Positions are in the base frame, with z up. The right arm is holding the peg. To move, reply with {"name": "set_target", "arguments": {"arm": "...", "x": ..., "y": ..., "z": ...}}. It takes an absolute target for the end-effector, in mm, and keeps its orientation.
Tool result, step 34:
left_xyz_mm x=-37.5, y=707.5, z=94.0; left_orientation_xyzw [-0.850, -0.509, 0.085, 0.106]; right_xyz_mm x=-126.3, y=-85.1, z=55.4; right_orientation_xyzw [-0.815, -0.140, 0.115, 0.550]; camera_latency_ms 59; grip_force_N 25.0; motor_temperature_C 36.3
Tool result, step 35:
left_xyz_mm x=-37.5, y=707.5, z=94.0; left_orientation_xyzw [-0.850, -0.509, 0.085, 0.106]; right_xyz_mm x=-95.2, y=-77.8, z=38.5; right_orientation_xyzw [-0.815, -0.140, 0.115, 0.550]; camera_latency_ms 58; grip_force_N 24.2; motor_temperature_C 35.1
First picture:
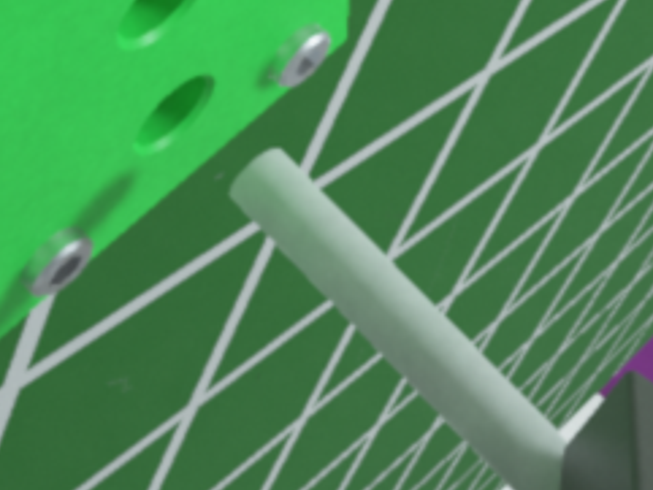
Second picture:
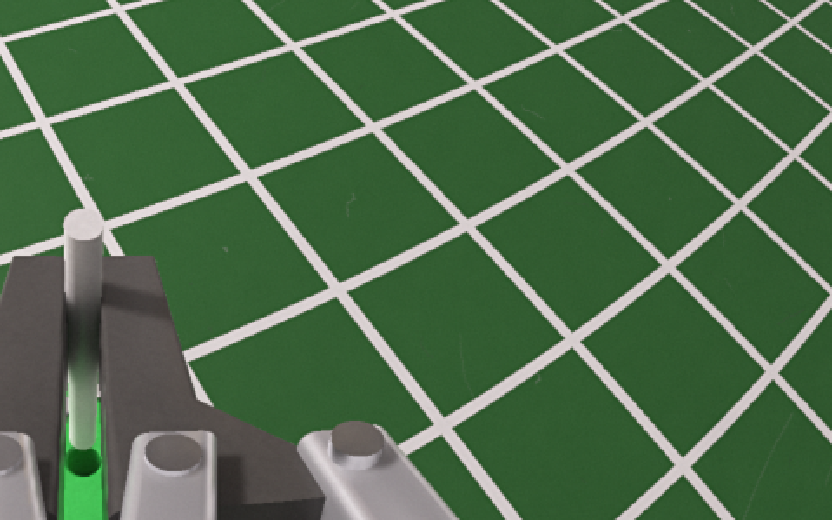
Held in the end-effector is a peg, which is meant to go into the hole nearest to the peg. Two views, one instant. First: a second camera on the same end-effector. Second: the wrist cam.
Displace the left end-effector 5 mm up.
{"name": "set_target", "arguments": {"arm": "left", "x": -37.5, "y": 707.5, "z": 99.0}}
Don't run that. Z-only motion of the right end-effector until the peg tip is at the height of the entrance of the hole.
{"name": "set_target", "arguments": {"arm": "right", "x": -95.2, "y": -77.8, "z": 32.6}}
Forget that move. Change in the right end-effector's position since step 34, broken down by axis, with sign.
x=31.1, y=7.3, z=-16.9
